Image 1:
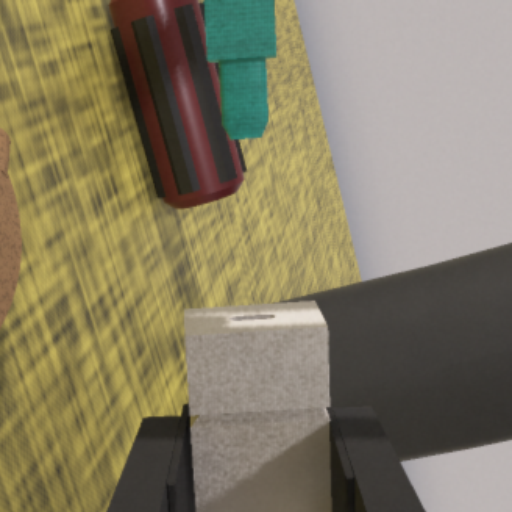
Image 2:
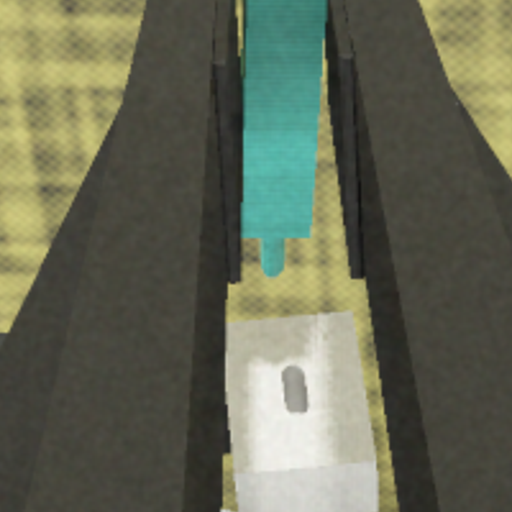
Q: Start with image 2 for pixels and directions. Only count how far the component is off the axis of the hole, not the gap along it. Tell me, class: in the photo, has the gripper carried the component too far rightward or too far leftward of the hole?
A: It has carried it too far leftward.

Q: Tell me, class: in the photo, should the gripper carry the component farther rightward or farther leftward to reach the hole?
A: It should carry it farther rightward.

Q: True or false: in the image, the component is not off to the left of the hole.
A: False

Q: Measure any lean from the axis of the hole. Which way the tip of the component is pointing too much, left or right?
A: It points too much to the left.

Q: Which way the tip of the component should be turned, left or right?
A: It should be turned to the right.

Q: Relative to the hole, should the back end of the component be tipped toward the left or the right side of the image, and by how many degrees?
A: Toward the left side, 4 degrees
